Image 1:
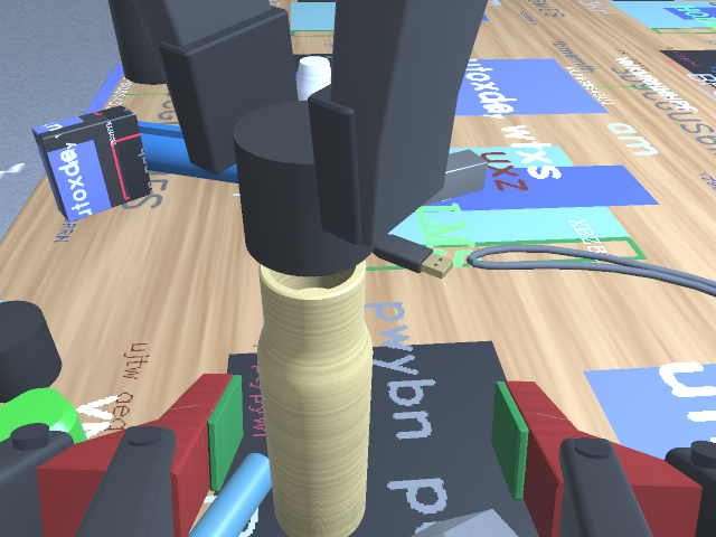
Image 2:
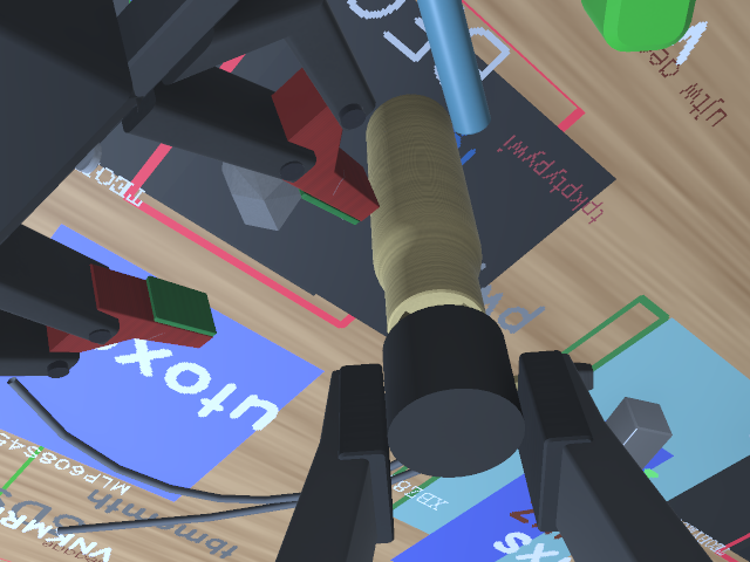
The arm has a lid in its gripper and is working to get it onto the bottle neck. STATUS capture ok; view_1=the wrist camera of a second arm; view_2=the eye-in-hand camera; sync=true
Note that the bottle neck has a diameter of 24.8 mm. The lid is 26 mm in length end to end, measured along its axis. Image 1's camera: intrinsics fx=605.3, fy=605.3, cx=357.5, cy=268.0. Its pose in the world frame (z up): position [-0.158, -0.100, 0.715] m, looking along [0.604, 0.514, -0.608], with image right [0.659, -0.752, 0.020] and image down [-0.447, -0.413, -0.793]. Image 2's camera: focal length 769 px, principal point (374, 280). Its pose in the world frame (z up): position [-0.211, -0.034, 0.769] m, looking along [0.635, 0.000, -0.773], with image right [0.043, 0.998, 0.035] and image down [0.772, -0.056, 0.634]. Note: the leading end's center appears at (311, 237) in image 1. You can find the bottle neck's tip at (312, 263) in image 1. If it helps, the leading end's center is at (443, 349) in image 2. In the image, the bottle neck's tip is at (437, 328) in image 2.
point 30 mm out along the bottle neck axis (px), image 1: (308, 144)
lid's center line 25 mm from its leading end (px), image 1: (308, 134)
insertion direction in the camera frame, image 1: [-0.02, 0.79, 0.61]
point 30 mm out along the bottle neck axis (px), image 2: (451, 423)
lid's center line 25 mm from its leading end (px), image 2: (455, 430)
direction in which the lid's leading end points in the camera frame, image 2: [-0.04, -0.63, 0.77]
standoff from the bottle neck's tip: 6.7 mm
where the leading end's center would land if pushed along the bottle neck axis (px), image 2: (440, 330)
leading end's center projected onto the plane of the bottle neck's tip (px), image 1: (312, 260)
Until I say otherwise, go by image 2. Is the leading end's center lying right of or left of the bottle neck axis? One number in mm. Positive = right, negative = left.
+0.7
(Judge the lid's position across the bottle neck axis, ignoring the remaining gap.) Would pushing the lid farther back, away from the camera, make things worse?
Yes
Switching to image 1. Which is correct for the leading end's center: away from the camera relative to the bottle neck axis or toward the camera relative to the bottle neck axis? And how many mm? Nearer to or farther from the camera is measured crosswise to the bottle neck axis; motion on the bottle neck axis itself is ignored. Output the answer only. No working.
away, 1.1 mm
